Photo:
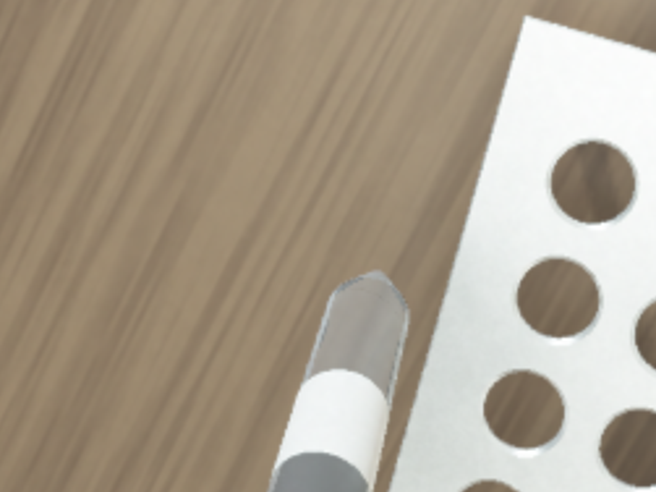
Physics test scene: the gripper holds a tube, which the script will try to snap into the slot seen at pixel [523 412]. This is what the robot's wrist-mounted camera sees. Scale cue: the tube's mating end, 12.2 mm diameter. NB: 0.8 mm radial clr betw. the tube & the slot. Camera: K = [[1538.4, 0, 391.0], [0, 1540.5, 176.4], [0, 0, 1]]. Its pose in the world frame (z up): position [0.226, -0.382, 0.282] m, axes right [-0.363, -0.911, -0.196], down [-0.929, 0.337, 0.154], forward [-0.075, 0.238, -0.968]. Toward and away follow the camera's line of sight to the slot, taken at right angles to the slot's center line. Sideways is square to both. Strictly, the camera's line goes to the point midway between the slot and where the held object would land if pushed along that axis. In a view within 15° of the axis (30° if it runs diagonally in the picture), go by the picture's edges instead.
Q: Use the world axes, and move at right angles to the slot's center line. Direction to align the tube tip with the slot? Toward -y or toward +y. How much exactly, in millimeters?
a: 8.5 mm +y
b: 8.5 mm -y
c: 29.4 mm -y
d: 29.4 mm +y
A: b
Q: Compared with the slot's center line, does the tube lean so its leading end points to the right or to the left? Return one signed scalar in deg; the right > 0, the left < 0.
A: -11
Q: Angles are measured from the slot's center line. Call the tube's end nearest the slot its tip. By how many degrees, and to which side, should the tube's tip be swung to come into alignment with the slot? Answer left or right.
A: 11 degrees, right
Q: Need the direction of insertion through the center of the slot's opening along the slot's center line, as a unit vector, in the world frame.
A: [0.00, 0.00, -1.00]
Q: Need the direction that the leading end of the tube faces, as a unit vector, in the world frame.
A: [0.27, -0.03, -0.96]
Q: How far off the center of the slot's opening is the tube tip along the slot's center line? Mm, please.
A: 23.9 mm
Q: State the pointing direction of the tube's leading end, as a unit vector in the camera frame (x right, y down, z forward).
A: [0.12, -0.41, 0.91]
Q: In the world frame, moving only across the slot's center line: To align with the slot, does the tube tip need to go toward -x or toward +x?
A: -x
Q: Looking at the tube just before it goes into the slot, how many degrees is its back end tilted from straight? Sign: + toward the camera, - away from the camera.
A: -11°
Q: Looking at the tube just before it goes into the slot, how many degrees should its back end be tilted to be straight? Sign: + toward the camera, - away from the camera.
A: +11°
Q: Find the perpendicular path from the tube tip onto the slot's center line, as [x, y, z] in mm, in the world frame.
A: [-32.8, -8.5, 0.0]
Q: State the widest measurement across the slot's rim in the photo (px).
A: 83 px
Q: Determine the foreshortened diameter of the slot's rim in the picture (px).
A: 77 px
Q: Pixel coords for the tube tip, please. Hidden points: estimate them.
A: (377, 279)
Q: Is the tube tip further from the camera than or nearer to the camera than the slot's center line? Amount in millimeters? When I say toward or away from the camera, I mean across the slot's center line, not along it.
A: Nearer, 14.0 mm
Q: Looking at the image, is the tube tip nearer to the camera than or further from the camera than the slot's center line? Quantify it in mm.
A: Nearer, 14.0 mm
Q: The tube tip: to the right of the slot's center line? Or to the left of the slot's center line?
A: Left
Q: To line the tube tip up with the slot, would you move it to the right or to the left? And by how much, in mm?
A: Right, 30.8 mm
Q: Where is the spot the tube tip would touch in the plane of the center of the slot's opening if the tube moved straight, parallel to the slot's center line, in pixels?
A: (406, 248)
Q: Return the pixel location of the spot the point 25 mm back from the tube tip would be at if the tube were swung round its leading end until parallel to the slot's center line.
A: (339, 319)
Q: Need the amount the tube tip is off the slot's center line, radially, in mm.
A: 33.9 mm
